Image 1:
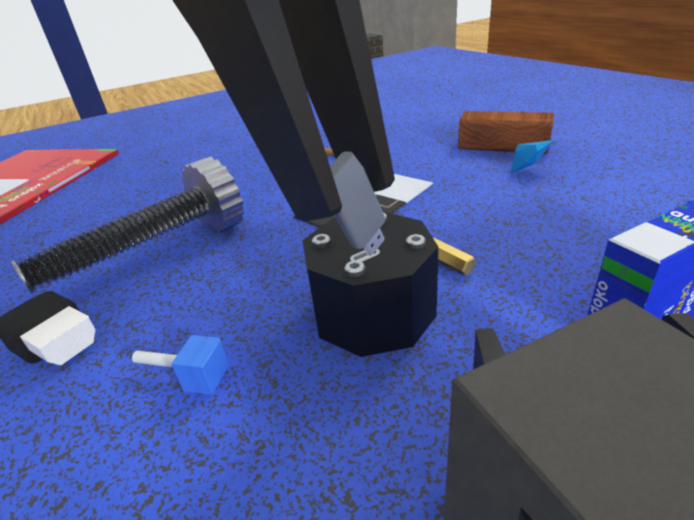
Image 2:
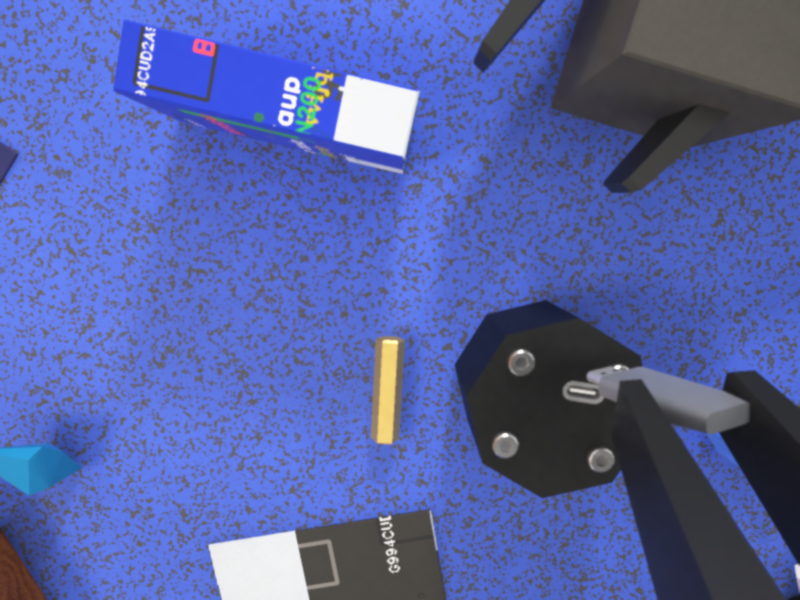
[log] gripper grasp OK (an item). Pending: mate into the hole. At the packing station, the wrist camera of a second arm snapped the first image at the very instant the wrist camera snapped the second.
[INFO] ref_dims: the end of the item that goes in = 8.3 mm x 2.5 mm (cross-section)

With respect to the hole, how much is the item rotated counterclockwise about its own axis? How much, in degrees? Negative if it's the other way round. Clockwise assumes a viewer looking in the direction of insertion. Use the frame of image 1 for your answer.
14.6

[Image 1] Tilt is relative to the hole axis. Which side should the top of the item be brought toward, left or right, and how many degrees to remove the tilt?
Right, 15.7°

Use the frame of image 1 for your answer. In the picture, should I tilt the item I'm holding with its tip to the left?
Yes

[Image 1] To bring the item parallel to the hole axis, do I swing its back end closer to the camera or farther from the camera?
Farther

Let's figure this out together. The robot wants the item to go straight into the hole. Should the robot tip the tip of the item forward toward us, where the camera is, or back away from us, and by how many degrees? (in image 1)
Forward toward us, 15.2 degrees.

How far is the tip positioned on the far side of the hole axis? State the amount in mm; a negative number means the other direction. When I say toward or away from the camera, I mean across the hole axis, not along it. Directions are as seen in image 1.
-6
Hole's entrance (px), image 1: (365, 255)
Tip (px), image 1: (375, 246)
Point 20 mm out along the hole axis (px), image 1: (360, 202)
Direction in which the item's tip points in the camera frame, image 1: [0.36, 0.61, 0.71]
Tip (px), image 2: (599, 373)
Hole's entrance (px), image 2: (583, 392)
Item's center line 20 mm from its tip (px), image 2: (667, 396)
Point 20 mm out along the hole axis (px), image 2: (614, 420)
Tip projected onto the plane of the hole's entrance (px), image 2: (589, 366)
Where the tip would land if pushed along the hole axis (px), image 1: (376, 264)
